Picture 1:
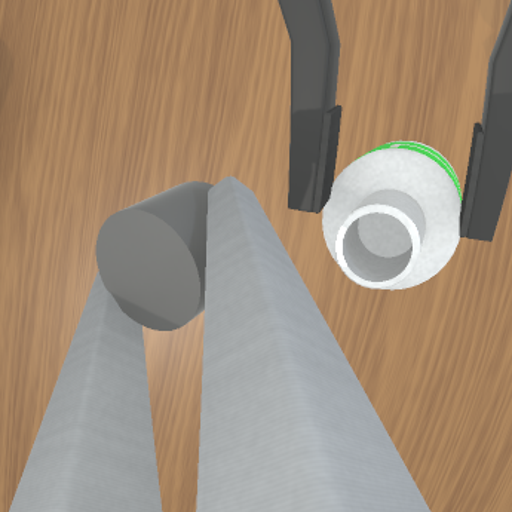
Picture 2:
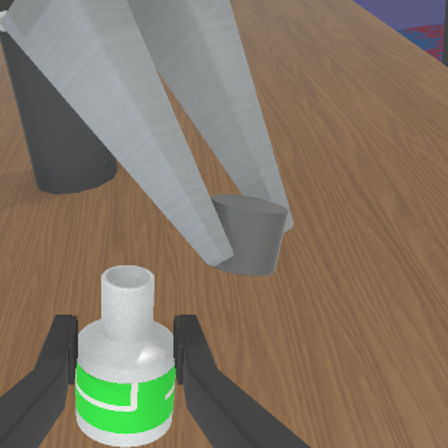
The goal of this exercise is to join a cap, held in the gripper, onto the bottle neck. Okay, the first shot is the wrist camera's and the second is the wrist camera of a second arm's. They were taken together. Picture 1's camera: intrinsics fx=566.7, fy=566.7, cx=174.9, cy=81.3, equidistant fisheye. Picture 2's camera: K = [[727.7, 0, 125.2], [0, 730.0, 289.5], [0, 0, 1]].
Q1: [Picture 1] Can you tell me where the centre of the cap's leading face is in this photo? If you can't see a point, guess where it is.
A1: (204, 236)
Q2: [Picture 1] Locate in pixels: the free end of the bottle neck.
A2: (376, 247)
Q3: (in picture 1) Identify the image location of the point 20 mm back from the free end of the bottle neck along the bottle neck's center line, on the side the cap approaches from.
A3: (349, 295)
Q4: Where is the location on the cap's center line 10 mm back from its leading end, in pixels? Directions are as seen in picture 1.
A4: (163, 261)
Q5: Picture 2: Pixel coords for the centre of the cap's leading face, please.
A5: (237, 264)
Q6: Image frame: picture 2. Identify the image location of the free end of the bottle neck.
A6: (128, 276)
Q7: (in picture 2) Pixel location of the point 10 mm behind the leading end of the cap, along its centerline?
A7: (246, 220)
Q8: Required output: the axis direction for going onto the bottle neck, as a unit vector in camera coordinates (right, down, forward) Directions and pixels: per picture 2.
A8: [-0.02, 0.88, 0.48]
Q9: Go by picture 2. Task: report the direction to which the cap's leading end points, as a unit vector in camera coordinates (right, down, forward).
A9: [-0.15, 0.93, 0.32]
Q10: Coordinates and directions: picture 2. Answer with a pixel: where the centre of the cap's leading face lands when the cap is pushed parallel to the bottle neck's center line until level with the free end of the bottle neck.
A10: (236, 272)
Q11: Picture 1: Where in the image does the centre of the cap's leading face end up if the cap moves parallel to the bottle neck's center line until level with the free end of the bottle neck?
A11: (211, 233)
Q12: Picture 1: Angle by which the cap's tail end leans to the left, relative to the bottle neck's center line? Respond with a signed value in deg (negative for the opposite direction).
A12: +8
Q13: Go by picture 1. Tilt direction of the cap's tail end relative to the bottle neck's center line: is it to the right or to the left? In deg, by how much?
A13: 8° left
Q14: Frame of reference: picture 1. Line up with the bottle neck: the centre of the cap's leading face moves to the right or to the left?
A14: Right
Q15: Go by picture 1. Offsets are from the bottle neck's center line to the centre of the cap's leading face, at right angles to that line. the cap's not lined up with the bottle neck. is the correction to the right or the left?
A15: to the right
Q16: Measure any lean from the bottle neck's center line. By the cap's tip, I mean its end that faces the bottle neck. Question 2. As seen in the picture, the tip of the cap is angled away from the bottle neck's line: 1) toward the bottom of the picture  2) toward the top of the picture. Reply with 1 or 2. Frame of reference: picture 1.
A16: 2
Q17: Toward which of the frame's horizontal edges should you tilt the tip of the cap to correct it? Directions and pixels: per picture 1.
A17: Toward the bottom edge
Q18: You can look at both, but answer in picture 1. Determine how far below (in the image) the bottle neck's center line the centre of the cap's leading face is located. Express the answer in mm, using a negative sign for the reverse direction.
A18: -0.1
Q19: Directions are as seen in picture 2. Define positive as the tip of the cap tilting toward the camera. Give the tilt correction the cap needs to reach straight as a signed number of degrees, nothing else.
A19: -10
